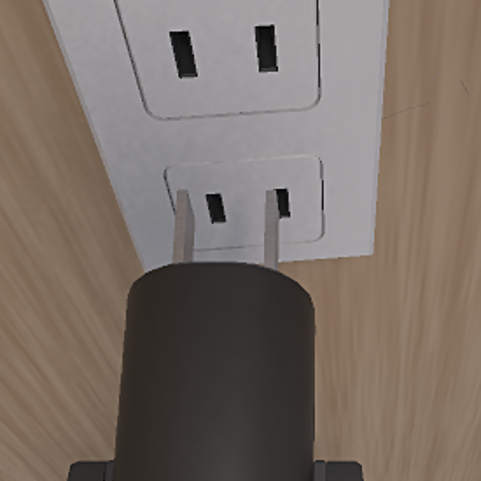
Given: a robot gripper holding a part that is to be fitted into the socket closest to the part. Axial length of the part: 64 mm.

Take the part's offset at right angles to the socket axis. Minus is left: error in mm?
-1 mm
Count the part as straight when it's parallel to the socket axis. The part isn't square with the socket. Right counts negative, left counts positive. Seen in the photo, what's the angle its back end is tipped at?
5°
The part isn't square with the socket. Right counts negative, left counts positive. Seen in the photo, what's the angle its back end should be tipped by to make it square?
-5°
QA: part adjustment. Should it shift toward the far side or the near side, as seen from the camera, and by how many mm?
Near side, 4 mm
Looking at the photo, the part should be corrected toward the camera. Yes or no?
Yes
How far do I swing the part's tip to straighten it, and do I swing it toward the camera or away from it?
4°, away from the camera
